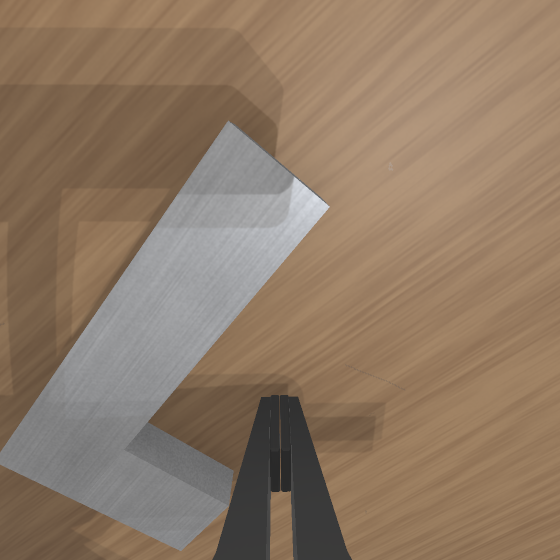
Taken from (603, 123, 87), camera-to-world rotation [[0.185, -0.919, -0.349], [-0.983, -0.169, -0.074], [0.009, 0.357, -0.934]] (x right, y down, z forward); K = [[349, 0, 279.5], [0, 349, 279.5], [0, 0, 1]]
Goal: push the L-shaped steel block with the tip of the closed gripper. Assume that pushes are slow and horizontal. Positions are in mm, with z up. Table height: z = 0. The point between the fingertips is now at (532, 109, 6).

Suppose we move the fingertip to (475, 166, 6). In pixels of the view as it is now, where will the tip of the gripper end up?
(81, 521)

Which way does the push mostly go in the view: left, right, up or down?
left

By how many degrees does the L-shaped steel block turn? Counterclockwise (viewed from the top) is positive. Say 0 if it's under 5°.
-41

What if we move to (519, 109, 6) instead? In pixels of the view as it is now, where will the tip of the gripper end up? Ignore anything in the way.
(272, 447)

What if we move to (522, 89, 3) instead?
(336, 440)
